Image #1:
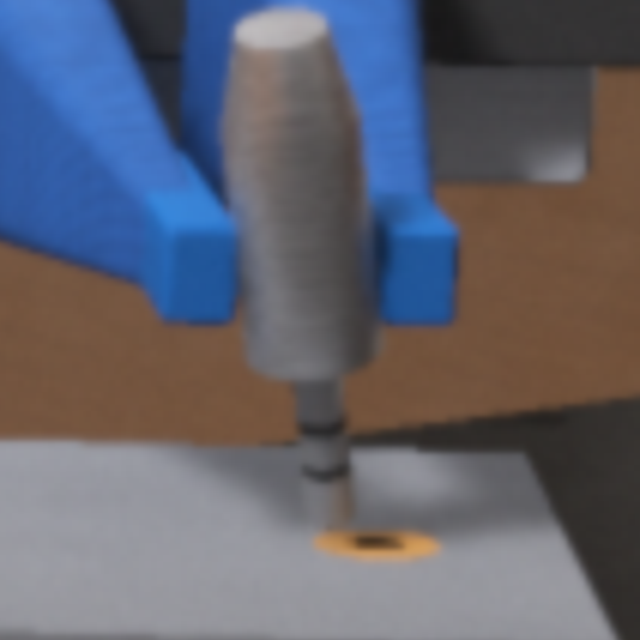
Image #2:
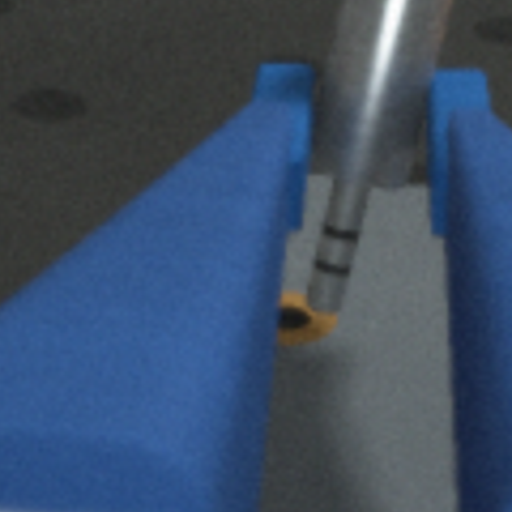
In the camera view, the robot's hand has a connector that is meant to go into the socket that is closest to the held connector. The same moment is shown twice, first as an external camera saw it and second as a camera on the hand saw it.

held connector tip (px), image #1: (332, 521)
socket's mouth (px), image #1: (376, 544)
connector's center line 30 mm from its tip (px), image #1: (293, 143)
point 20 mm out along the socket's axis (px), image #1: (386, 267)
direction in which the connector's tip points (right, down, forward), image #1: [0.10, 0.92, 0.39]
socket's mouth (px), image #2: (287, 318)
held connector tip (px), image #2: (321, 309)
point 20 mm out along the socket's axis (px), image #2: (292, 136)
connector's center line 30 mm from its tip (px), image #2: (394, 8)
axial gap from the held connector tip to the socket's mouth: 1.6 mm
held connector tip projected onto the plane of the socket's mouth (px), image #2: (321, 323)
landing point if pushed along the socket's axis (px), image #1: (331, 543)
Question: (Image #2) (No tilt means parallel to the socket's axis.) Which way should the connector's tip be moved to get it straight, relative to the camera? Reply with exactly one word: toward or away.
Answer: away
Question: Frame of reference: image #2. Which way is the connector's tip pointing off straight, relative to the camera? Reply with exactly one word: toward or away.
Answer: toward
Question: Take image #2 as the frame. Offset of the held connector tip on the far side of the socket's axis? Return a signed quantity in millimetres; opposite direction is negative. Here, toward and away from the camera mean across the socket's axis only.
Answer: -0.7
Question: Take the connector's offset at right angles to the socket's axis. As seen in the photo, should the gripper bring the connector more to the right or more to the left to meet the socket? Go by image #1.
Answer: It should bring it more to the right.
